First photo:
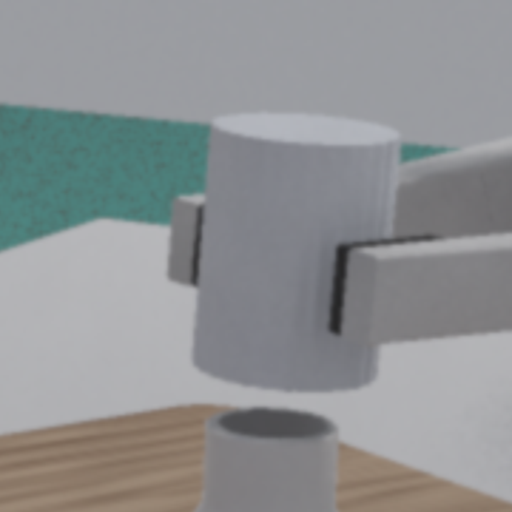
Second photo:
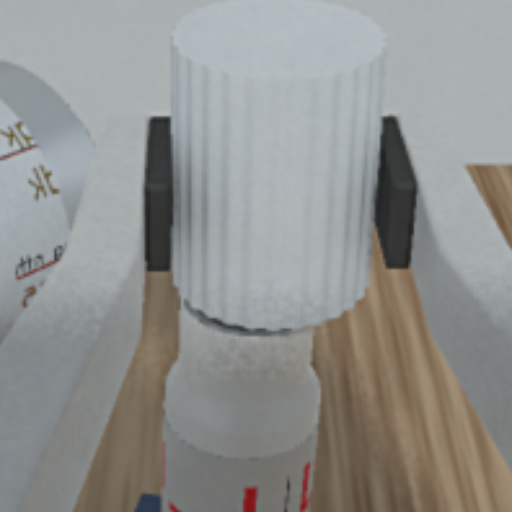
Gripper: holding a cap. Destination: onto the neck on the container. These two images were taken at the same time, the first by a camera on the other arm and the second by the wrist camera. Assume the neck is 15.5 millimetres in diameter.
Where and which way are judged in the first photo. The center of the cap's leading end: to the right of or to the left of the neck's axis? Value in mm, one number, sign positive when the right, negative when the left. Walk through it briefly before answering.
Lower end at [283, 368], neck at [272, 423]
Gap along the axis ≈ 5.8 mm
Pushed straight on, it lands at [281, 416]
Its miss has a component of 9.0 px to the right
Scale that way ≈ 8.63 px/mm
Offset = 9.0 / 8.63 = 1.0 mm
Final answer: 1.0
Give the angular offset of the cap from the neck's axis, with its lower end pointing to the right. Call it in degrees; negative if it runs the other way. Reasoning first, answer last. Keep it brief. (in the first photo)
Lower end at [283, 368]
20 mm back along its center line: [299, 200]
If it were straight, that would be at [292, 200]
The difference has a component of 7.1 px to the right
At about 8.78 px/mm, that's 7.1 / 8.78 = 0.8 mm
Its tail end leans asin(0.8 / 20) = 2° that way, so its lower end points to the left
Final answer: -2
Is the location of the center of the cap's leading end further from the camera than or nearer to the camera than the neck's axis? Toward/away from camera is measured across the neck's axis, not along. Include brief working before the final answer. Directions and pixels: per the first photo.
The first photo: lower end at [283, 368], neck at [272, 423]
The second photo: lower end at [270, 272], neck at [248, 299]
Let g be the gap along the axis, d the offset away from the first photo's camera, and s the offset to the right in the first photo
s ≈ 1.0 mm
In the first photo it looks 6.6 mm out along the axis: 0.96 g + 0.26 d = 6.6
In the second photo it looks 2.2 mm across the axis (right is positive): 0.79 d - 0.62 s = 2.2
Solving: g = 5.9 mm, d = 3.6 mm
Final answer: further
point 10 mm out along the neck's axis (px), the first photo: [276, 340]
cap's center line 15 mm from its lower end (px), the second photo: [275, 153]
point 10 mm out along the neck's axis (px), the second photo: [253, 225]
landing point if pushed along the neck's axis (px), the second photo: [267, 315]
